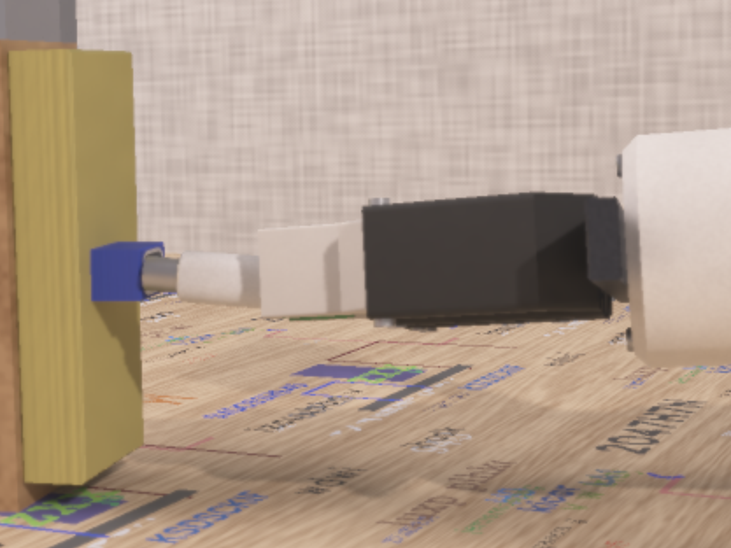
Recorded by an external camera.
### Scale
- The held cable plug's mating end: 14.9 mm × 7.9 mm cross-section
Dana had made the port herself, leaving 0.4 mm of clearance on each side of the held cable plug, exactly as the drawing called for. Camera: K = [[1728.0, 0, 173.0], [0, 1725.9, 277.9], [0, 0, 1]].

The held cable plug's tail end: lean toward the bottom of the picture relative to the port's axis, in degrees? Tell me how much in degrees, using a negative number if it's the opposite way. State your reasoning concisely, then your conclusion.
Tip at [151, 274]
20 mm back along its center line: [234, 280]
If it were straight, that would be at [234, 274]
The difference has a component of 6.1 px toward the bottom of the picture
At about 4.36 px/mm, that's 6.1 / 4.36 = 1.4 mm
Its tail end leans asin(1.4 / 20) = 4° that way, so its tip points toward the top of the picture
Answer: 4

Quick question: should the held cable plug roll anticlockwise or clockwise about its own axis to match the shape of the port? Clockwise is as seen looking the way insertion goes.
anticlockwise

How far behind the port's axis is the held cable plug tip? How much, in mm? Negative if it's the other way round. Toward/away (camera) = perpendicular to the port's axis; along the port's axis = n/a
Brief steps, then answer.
Tip at [151, 274], port at [153, 271]
Gap along the axis ≈ 1.0 mm
Pushed straight in, it lands at [147, 273]
Its miss has a component of 6.0 px toward the viewer
Scale that way ≈ 1.33 px/mm
Offset = 6.0 / 1.33 = 4.5 mm
Answer: -4.5

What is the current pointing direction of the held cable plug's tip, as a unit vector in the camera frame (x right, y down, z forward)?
[-0.95, -0.08, 0.29]

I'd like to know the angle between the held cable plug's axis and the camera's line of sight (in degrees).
72

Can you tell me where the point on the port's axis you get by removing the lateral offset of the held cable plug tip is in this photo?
[157, 271]
